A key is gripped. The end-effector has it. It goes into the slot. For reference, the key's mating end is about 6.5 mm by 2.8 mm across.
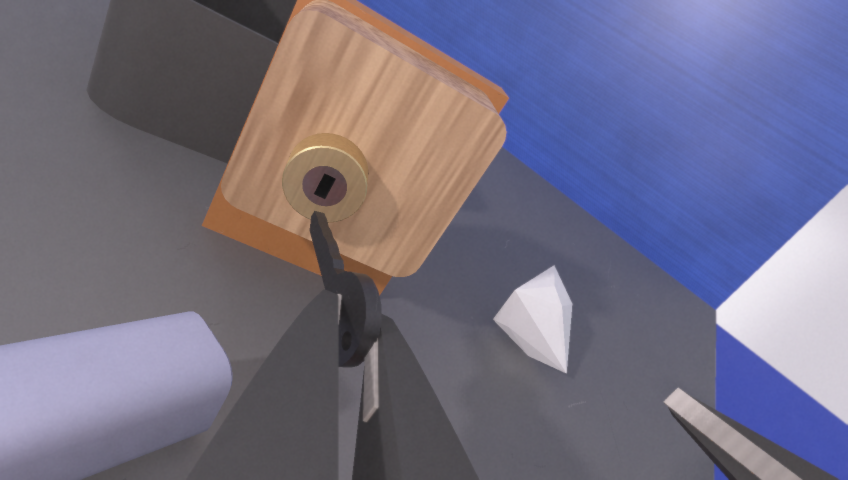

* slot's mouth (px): x=324, y=186
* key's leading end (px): x=317, y=214
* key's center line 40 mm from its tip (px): x=355, y=344
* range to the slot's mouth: 14.9 cm
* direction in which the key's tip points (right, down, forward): [-0.32, -0.70, 0.64]
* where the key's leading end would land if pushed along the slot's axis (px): x=323, y=188

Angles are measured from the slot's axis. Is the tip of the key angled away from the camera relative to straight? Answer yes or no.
no

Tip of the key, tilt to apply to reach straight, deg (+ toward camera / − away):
-11°

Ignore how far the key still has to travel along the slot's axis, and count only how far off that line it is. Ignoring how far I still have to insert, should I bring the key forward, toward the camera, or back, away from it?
I should bring it forward.

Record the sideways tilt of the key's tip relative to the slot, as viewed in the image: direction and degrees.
Left, 20°

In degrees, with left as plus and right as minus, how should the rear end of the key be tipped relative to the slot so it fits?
+20°
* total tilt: 23°
